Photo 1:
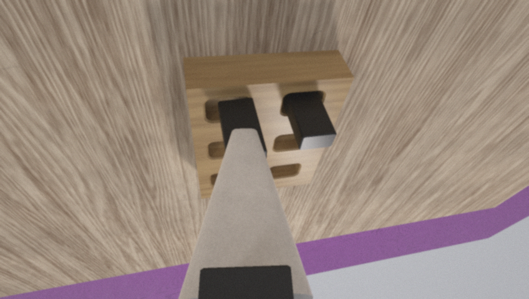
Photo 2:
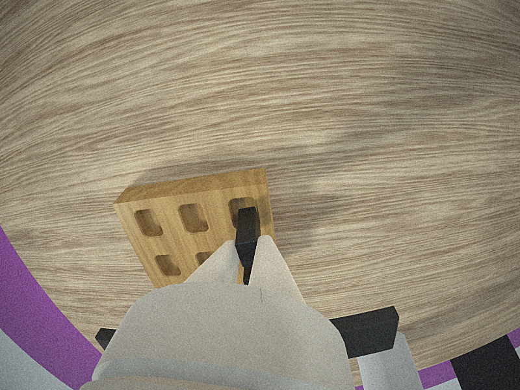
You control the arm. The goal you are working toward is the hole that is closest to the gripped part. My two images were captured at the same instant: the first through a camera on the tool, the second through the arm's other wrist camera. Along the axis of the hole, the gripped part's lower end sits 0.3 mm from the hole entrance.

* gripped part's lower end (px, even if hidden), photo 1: (235, 106)
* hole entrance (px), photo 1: (227, 110)
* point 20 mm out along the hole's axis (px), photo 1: (234, 143)
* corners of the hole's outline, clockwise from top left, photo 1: (204, 100), (250, 97), (248, 118), (206, 122)
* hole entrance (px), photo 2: (244, 213)
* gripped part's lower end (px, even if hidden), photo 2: (249, 218)
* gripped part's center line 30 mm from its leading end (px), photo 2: (248, 253)
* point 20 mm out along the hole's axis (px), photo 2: (242, 235)
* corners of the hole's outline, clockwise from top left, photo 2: (228, 200), (254, 196), (259, 226), (235, 229)
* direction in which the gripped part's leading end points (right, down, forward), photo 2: [-0.03, -0.50, 0.87]
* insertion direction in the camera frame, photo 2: [-0.01, -0.51, 0.86]
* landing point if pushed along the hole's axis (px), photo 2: (249, 218)
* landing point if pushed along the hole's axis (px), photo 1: (235, 106)

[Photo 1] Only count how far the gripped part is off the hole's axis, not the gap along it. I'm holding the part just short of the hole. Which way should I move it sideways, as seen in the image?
Left.

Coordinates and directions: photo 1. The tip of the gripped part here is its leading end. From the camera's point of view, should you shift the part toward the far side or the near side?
The far side

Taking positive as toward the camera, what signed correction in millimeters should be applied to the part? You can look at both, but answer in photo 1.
-1.8 mm

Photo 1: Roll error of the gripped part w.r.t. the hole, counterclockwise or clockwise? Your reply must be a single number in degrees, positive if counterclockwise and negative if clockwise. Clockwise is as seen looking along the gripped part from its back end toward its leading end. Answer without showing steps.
3

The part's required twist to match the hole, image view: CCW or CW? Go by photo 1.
CW

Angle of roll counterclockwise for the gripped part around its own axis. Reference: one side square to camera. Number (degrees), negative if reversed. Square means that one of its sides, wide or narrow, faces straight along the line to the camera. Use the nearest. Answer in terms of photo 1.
-7

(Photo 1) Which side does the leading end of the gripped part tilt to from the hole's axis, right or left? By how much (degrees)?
0°
